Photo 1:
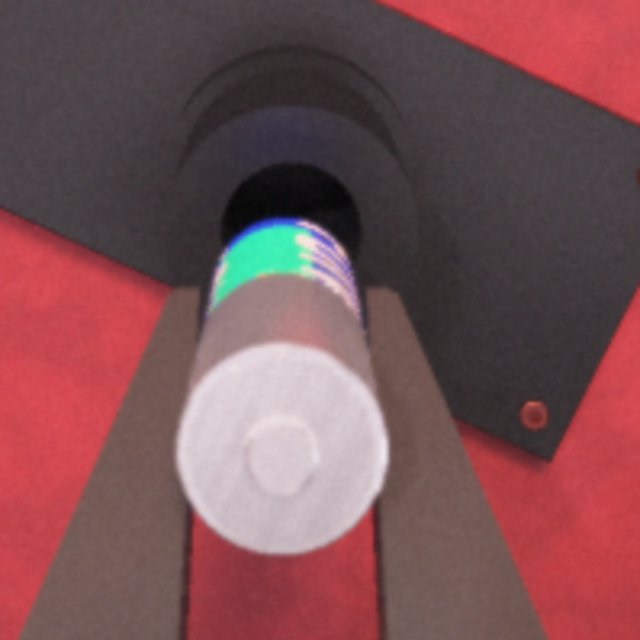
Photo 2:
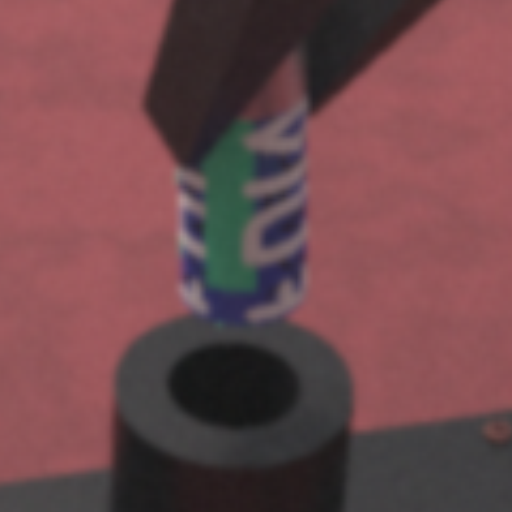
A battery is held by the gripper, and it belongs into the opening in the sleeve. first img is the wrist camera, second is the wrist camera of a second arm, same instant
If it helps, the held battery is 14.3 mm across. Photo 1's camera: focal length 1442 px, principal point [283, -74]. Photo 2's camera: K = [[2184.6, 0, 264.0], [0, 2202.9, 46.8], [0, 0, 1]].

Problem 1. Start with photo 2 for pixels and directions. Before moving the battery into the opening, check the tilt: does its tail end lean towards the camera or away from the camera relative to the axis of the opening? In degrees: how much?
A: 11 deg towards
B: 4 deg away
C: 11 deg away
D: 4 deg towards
B
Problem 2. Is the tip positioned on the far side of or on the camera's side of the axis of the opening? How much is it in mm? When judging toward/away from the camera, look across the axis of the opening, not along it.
camera's side, 1.7 mm
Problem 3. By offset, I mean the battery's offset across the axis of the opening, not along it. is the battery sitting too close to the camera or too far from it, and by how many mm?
too close to the camera, 1.7 mm
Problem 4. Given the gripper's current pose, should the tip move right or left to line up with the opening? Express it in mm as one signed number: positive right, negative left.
-0.5
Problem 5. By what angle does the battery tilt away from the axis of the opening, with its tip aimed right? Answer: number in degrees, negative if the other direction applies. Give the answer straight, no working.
+4
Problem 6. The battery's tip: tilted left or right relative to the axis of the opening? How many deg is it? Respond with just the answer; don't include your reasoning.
right, 4 deg
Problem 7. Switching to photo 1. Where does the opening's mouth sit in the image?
[291, 232]
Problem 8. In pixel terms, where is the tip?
[284, 287]
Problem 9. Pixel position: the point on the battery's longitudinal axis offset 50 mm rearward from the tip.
[281, 451]
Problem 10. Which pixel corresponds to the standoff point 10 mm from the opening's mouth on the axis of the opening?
[291, 258]
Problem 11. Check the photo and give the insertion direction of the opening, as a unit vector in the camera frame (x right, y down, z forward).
[0.00, -0.07, 1.00]
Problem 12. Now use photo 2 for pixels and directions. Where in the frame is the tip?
[243, 293]
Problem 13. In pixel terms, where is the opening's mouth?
[234, 384]
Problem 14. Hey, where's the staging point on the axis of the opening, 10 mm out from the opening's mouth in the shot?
[238, 317]
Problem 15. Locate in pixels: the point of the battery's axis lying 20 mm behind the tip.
[241, 139]
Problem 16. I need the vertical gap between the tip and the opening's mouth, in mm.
14.8 mm
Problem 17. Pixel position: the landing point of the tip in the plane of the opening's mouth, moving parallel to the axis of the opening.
[237, 394]
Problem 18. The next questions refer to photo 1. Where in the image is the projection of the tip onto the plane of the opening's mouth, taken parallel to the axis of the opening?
[284, 246]
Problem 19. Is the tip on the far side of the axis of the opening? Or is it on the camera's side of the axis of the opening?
far side
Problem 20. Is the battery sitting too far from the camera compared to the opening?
Yes
